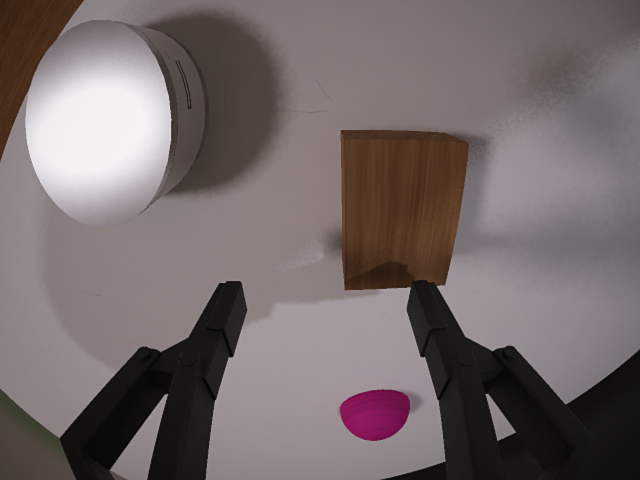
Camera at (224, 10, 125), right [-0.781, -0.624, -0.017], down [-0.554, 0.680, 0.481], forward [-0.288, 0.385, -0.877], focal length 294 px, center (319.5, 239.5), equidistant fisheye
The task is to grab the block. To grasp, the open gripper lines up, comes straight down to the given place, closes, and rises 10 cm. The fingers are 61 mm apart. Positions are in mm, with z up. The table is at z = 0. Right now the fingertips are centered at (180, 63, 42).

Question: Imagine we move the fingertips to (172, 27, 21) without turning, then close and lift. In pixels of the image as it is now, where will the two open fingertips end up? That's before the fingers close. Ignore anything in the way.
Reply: (321, 215) and (467, 216)

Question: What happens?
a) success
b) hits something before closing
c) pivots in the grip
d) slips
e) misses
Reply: a
